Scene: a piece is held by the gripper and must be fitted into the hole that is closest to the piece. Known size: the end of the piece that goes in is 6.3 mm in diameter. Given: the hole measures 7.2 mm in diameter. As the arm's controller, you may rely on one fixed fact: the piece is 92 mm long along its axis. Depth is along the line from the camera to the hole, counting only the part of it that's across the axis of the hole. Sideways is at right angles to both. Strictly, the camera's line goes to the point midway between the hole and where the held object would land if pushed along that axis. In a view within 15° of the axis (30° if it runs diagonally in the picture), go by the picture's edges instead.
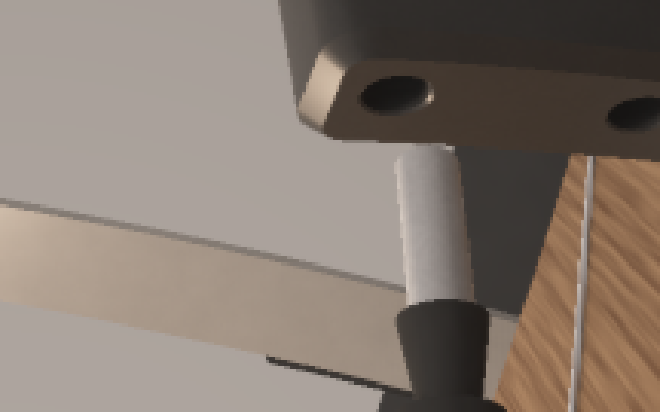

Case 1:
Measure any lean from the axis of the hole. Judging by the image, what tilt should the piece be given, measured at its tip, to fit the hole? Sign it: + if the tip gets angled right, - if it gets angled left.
-4°
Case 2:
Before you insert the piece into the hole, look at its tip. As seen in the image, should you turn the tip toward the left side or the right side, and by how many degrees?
The left side, 4 degrees
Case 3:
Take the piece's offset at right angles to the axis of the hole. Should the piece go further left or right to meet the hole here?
left
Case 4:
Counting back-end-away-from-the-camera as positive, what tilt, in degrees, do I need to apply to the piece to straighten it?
3 degrees
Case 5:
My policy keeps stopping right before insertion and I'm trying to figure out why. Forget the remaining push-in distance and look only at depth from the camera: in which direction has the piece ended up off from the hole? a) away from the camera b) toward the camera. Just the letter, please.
b
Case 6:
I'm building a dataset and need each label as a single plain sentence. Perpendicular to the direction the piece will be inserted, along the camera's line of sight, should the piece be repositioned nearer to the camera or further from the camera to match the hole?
It should be repositioned further from the camera.
